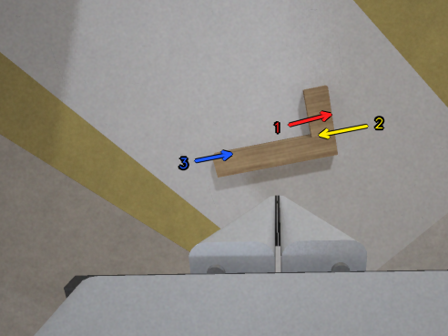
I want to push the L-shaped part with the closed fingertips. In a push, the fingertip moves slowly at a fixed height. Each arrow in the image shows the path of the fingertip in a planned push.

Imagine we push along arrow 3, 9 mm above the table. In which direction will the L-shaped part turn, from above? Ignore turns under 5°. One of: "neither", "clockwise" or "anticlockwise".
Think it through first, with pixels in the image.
The push goes from [196, 160] to [230, 154].
In the image, it goes mostly right.
The center of mass is at [286, 142].
The push's line passes through the center of mass.
Pushing right, through the center of mass, slides it with almost no turn.
Answer: neither
